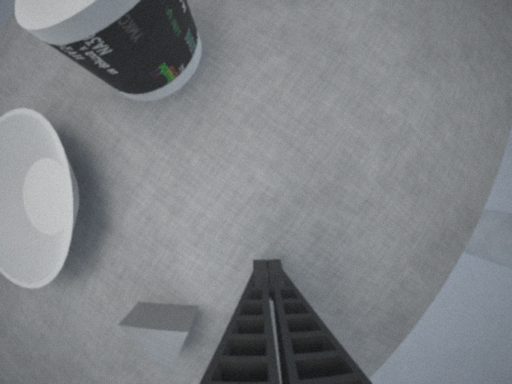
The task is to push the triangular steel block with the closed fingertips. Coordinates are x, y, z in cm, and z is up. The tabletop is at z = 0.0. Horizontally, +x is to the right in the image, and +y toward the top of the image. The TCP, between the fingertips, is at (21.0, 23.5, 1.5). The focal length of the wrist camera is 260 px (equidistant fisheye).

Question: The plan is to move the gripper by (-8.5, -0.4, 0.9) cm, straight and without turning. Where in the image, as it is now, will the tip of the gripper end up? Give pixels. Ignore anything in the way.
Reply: (122, 270)

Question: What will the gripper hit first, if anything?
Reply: Nothing

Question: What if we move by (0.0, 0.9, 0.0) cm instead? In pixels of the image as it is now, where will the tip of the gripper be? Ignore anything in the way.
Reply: (266, 248)

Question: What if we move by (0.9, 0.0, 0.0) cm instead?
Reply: (282, 263)
